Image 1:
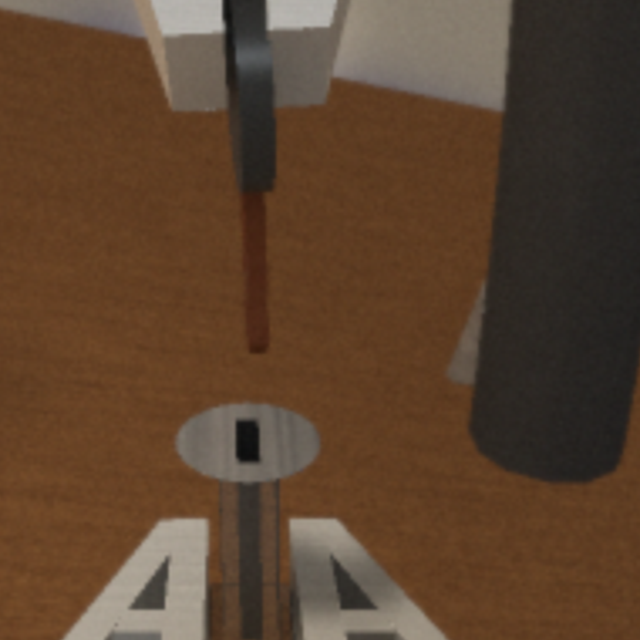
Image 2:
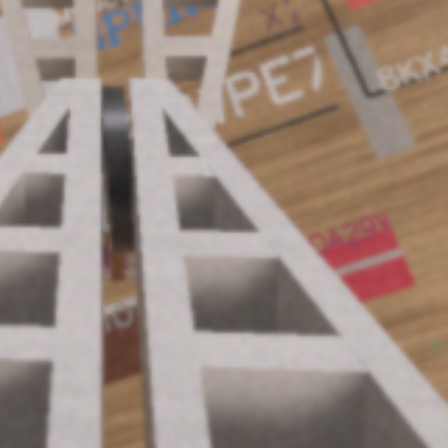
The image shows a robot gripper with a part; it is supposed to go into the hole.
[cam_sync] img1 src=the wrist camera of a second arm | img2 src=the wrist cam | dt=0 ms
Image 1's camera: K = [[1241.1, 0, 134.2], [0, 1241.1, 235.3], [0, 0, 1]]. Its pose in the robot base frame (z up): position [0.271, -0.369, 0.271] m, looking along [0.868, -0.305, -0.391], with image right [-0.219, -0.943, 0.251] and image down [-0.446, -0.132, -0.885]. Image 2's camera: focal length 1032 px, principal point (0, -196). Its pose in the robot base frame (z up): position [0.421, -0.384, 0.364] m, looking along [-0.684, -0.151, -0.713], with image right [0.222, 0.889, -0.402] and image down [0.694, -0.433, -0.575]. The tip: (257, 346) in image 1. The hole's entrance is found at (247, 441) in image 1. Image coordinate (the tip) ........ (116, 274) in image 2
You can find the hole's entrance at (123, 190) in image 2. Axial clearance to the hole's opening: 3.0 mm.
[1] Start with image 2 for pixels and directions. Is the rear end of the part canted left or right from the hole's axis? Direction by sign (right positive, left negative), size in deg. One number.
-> +1.5

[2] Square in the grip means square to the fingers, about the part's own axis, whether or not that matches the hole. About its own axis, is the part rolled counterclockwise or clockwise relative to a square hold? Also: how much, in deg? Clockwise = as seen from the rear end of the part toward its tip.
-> 3.9° counterclockwise

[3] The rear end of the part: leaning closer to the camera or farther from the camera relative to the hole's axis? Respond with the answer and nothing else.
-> Farther

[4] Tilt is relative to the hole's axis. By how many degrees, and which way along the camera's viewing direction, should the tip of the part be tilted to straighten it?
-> 9.9° away from the camera

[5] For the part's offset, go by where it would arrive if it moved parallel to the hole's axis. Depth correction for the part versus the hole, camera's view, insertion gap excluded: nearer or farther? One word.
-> farther
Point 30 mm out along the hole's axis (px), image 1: (242, 130)
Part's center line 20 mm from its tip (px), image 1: (250, 174)
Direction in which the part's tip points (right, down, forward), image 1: [0.08, 0.83, 0.55]
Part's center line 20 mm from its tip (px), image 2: (116, 204)
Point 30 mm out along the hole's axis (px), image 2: (119, 113)
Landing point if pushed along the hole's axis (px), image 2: (117, 279)
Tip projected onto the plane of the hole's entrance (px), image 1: (257, 372)

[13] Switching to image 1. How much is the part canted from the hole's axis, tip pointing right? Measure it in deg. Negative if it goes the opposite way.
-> +1.0
